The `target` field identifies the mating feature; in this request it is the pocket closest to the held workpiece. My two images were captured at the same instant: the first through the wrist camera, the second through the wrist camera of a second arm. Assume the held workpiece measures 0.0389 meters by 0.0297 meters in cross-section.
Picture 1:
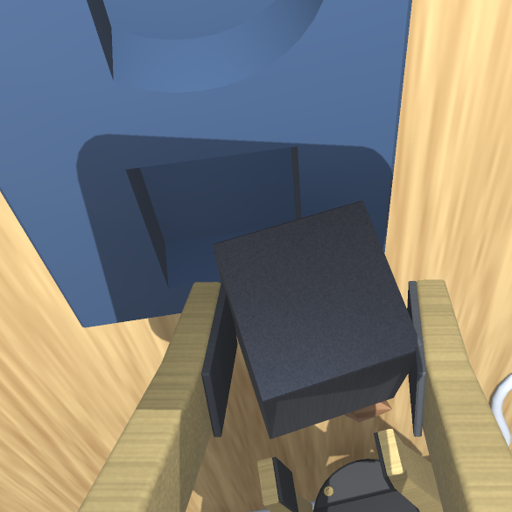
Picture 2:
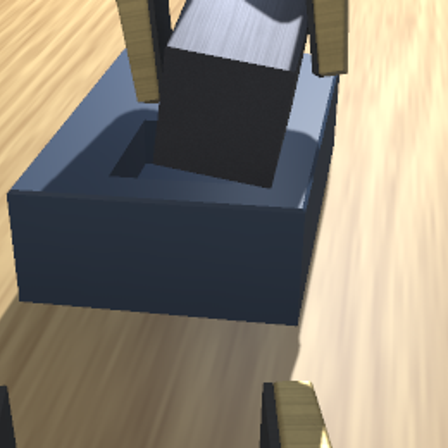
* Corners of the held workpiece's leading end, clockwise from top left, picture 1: (211, 243), (362, 199), (348, 275), (229, 312)
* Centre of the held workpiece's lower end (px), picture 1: (289, 261)
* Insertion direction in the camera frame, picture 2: [0.03, 0.81, 0.59]
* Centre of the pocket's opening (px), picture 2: (185, 149)
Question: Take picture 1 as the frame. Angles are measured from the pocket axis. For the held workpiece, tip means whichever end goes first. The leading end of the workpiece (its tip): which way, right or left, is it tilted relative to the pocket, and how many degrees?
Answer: Left, 9°
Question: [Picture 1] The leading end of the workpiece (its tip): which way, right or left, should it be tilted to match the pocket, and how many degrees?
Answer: Right, 9°
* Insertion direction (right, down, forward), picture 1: [-0.17, -0.85, 0.50]
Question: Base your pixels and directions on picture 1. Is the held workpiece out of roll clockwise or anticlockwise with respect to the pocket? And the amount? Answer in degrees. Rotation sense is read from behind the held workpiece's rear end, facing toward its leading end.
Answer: 0°
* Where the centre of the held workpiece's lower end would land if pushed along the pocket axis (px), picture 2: (225, 161)
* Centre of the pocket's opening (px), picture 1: (226, 225)
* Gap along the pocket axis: 7.3 mm
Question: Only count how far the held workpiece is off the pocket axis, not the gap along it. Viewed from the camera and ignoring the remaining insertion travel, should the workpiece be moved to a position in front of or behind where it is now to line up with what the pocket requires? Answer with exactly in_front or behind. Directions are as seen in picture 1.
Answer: in_front
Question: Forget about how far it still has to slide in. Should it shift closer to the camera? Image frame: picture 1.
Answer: Yes
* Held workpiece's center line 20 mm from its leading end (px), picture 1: (319, 347)
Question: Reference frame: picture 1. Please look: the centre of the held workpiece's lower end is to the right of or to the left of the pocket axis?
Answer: Right
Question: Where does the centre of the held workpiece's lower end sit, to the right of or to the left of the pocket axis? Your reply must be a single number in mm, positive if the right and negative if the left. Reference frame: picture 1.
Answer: 11.8
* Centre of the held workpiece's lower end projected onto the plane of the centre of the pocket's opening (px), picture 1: (284, 234)
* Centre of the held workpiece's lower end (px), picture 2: (225, 134)
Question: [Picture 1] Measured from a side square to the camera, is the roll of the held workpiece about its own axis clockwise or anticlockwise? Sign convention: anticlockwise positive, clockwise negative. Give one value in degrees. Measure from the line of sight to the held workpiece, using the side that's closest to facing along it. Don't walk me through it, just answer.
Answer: -7
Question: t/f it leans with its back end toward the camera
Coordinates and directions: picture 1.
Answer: false
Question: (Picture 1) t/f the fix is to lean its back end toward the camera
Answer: true
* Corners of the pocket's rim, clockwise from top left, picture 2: (144, 120), (254, 125), (231, 183), (108, 176)
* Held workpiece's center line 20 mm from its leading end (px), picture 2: (237, 62)
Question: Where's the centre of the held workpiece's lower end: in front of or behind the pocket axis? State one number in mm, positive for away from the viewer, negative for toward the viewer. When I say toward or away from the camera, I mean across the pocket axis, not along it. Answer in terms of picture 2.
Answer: -8.2
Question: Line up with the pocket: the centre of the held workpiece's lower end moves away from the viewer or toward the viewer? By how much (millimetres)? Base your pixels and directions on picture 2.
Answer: 8.2 mm away
